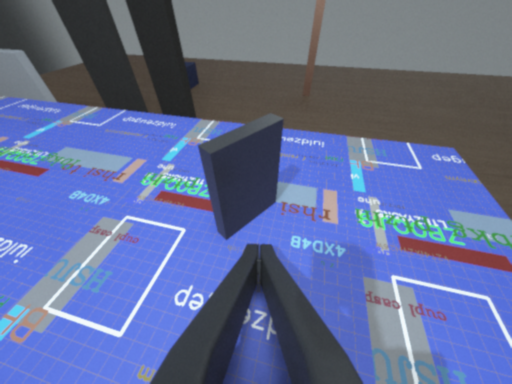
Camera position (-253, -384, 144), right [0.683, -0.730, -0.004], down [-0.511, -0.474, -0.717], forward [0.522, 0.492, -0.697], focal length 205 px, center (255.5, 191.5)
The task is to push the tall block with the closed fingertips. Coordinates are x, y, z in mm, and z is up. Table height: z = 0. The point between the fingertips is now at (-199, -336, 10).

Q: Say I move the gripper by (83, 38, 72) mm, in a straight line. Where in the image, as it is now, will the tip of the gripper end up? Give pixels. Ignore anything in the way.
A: (295, 106)

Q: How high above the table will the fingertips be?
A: 81 mm

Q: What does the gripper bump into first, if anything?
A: The tall block
